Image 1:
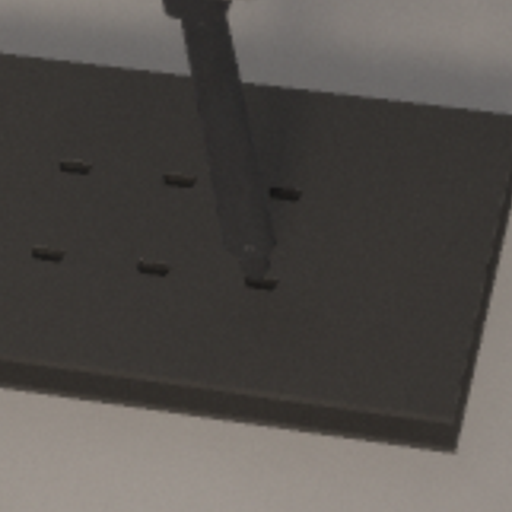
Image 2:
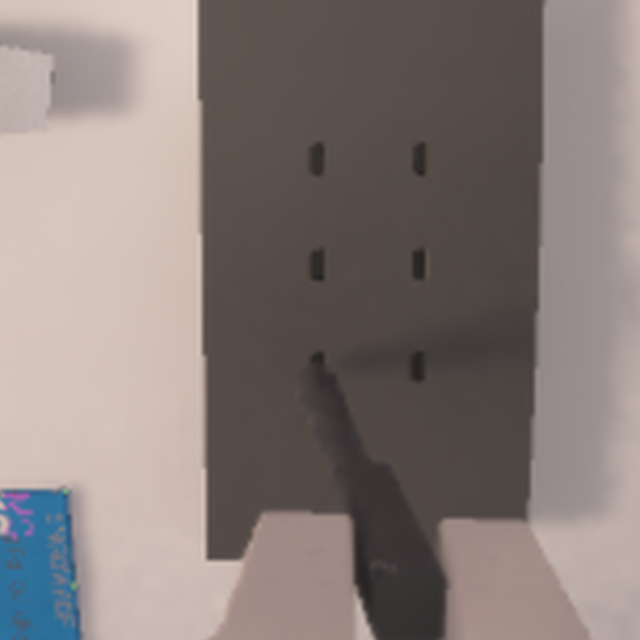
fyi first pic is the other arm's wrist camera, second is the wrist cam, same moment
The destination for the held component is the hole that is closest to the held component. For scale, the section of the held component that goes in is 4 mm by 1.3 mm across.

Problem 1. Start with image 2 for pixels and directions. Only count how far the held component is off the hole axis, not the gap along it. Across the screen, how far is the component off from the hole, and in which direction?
1 mm to the left
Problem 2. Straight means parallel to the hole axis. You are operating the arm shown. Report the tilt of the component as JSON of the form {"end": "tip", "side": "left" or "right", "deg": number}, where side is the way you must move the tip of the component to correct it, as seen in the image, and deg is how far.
{"end": "tip", "side": "right", "deg": 3}
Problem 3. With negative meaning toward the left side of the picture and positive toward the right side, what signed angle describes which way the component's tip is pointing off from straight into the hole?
-3°
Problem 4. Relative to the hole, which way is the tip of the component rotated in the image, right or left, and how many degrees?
Left, 3 degrees
